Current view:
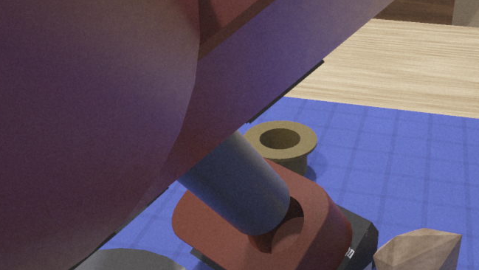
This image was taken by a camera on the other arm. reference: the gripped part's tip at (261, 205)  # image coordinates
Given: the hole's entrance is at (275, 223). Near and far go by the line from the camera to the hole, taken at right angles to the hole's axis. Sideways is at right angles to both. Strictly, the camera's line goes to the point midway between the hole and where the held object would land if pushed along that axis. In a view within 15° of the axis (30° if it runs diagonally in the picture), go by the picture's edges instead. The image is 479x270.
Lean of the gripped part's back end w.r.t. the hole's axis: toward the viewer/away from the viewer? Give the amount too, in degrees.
0°
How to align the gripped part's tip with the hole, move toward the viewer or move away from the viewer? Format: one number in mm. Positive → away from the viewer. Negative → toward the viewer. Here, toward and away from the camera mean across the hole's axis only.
1
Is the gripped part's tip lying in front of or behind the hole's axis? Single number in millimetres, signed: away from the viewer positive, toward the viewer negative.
-1
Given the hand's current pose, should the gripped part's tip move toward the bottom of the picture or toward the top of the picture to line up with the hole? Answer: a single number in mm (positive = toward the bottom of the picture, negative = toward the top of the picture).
1
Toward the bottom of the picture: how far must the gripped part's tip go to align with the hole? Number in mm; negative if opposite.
1
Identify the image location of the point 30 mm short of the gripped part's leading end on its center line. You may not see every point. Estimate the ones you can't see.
(224, 170)
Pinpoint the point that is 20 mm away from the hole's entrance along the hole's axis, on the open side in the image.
(253, 202)
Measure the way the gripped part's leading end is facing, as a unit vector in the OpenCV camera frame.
[0.34, 0.55, 0.76]
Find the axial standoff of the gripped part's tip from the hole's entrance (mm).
17 mm
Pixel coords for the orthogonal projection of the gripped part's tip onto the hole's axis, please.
(257, 206)
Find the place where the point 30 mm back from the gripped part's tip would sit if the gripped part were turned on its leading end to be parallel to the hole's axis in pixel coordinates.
(224, 170)
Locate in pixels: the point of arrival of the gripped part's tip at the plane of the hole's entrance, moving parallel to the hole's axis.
(279, 222)
